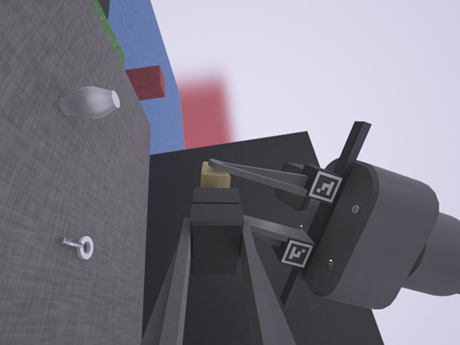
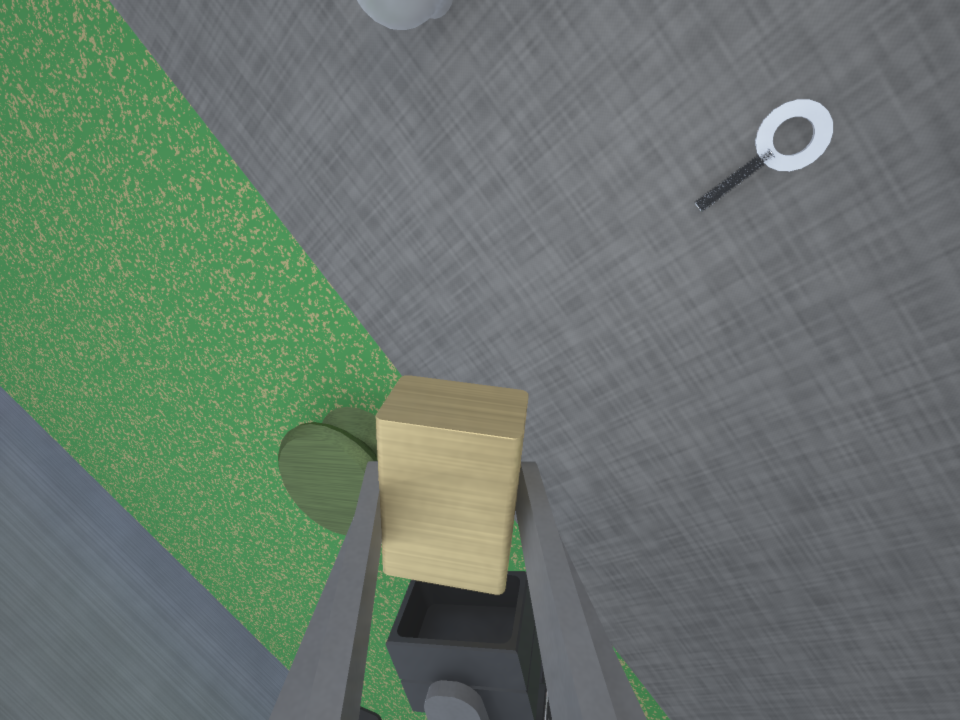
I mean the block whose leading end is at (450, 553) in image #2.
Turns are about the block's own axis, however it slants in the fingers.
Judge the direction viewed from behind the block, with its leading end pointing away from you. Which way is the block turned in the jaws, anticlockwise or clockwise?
Clockwise
